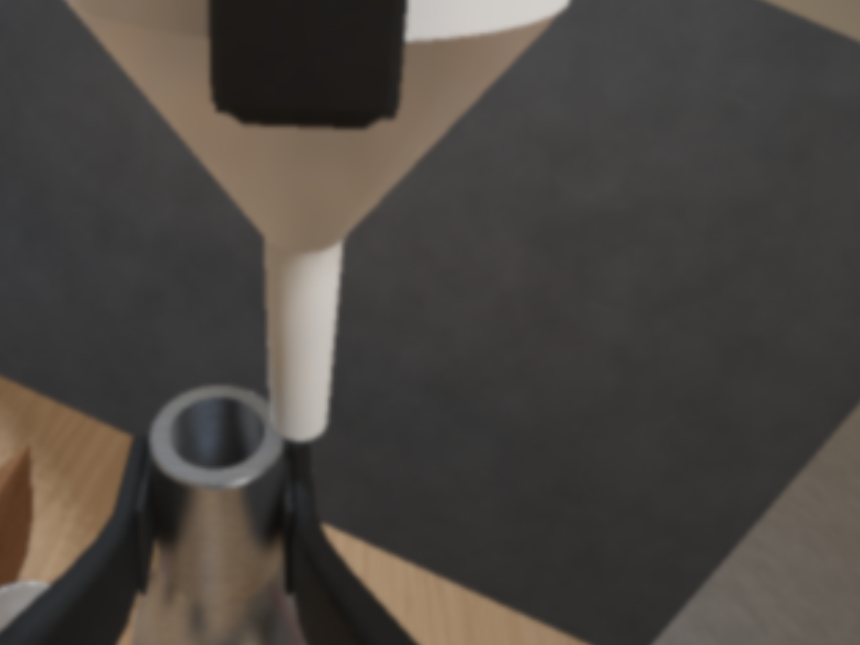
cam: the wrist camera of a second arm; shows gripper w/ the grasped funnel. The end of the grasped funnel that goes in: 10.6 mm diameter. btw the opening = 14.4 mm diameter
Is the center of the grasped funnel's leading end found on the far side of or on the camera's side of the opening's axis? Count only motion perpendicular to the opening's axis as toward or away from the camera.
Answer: far side

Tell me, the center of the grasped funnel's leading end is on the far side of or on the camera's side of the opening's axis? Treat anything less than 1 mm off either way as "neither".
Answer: far side

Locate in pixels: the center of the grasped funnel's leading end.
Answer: (298, 419)

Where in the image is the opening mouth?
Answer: (217, 431)

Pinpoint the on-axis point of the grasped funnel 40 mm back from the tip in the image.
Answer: (304, 183)

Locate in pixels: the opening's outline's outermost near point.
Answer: (214, 469)

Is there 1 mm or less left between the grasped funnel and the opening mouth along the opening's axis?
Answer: yes

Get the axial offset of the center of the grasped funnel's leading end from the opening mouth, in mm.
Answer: 0.2 mm

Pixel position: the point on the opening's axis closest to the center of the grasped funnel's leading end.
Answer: (217, 430)

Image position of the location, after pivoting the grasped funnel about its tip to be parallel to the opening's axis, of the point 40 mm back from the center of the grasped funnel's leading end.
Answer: (304, 183)

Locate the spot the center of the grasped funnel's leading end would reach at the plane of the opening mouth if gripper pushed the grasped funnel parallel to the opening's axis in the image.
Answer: (298, 420)
